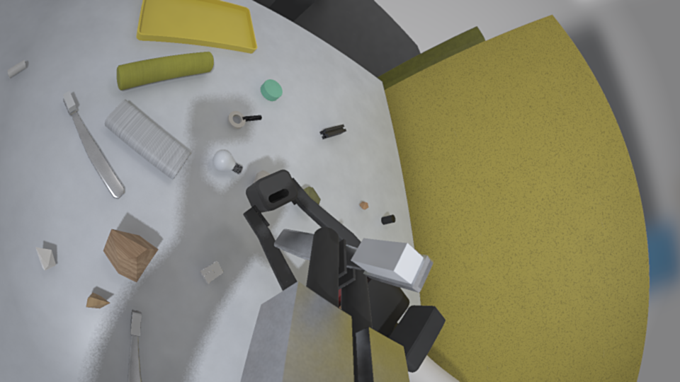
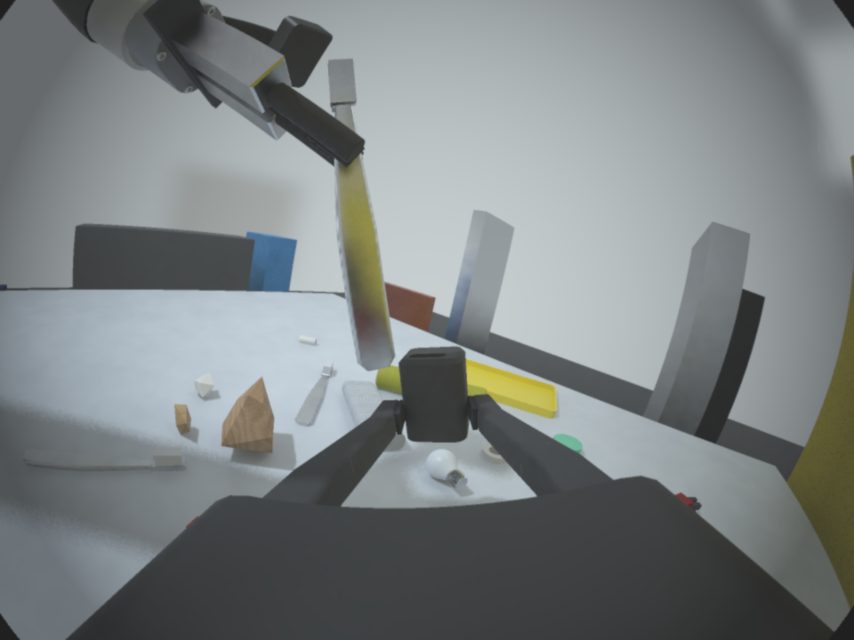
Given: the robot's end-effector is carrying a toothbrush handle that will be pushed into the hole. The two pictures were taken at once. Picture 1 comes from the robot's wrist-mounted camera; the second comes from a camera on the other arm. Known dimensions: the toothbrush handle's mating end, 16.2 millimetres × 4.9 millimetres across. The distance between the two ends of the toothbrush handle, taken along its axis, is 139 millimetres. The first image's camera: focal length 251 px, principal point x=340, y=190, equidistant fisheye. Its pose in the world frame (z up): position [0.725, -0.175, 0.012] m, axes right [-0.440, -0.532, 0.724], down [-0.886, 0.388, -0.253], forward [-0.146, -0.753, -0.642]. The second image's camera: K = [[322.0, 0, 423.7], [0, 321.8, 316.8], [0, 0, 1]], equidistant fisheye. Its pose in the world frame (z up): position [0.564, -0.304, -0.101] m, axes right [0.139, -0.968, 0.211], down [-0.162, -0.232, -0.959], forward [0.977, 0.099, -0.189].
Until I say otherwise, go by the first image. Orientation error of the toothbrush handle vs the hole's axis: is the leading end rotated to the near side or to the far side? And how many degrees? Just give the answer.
far side, 1 degree

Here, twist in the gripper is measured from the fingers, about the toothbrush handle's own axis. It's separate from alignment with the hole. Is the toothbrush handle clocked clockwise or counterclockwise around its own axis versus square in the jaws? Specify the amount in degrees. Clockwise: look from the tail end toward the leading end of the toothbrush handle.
counterclockwise, 4 degrees

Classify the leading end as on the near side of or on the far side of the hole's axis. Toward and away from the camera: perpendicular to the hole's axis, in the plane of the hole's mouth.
near side

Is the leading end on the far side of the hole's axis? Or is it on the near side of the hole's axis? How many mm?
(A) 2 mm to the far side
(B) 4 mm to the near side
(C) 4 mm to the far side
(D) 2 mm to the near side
B

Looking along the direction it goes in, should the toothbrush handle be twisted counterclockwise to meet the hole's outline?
No.

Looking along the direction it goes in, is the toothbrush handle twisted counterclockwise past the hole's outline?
Yes.
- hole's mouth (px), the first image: x=278, y=195
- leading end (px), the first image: x=279, y=237
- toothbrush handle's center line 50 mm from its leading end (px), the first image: x=305, y=245
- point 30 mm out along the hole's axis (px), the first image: x=292, y=191
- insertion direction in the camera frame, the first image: [-0.53, 0.13, 0.84]
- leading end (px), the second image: x=378, y=368
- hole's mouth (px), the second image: x=427, y=355
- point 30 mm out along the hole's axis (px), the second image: x=421, y=294
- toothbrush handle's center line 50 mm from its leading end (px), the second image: x=359, y=247
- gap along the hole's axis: 3 mm
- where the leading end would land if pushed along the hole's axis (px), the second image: x=379, y=375
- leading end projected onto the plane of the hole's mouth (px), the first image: x=278, y=237
